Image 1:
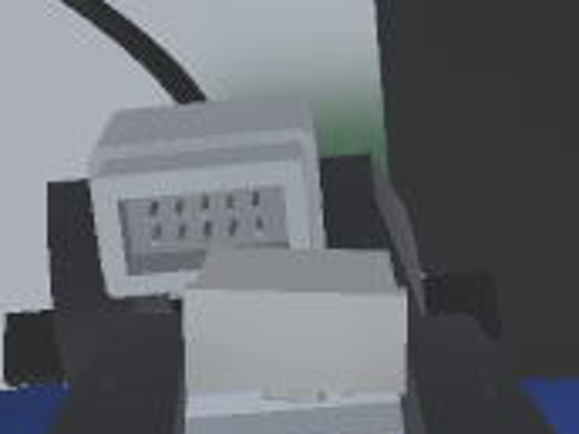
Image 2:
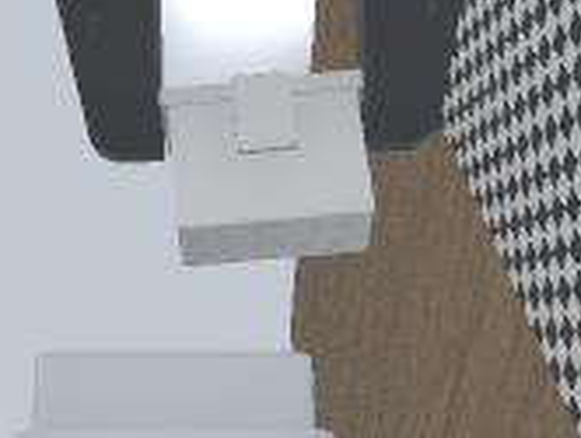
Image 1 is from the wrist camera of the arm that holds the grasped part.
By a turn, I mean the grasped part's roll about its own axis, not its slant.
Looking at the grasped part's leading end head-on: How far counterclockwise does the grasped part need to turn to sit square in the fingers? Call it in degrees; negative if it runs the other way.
0
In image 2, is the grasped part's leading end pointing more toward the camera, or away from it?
Toward
